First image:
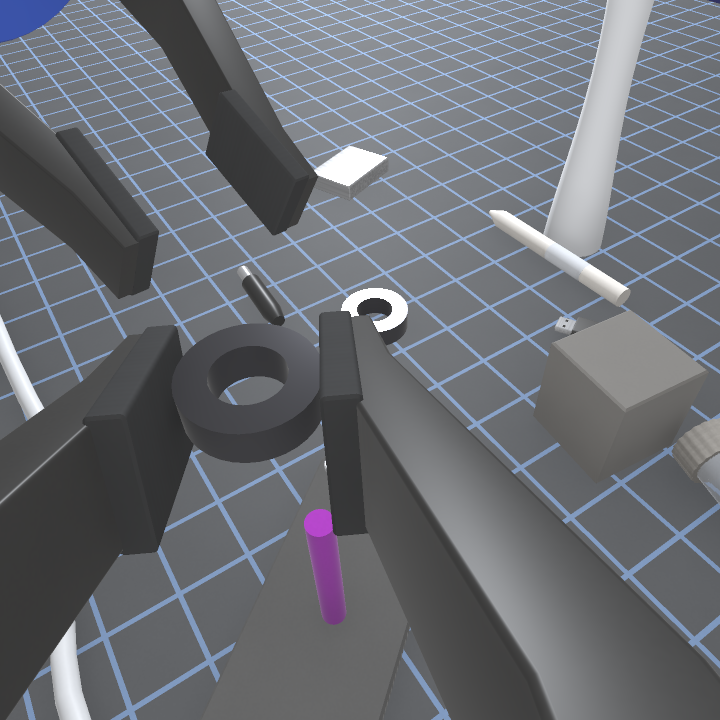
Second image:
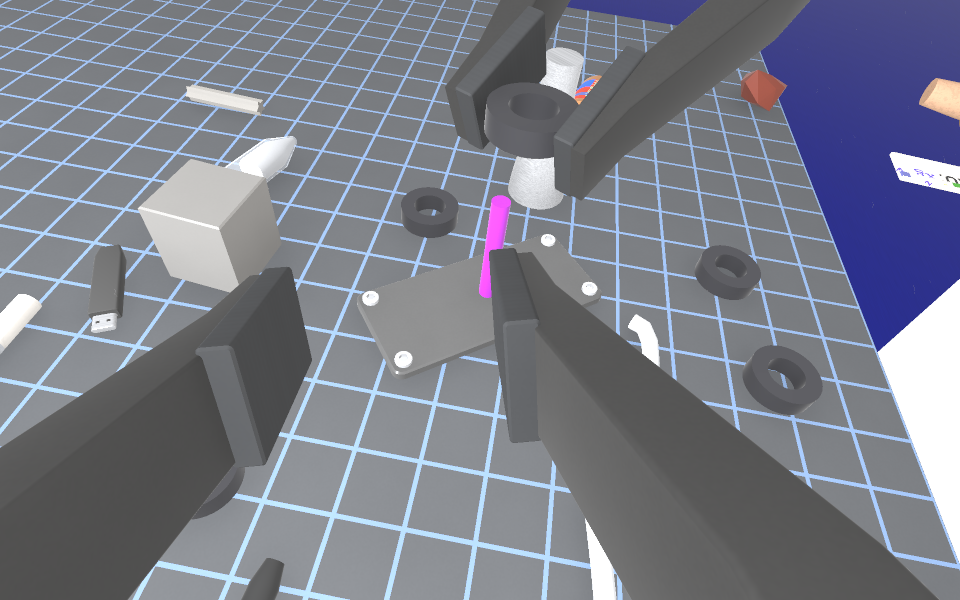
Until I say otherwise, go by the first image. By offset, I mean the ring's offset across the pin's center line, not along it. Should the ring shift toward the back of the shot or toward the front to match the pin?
Toward the front
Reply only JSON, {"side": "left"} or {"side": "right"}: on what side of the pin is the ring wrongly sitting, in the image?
{"side": "left"}
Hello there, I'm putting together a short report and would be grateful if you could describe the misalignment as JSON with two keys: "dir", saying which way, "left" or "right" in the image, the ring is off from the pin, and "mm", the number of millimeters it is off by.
{"dir": "left", "mm": 8.4}
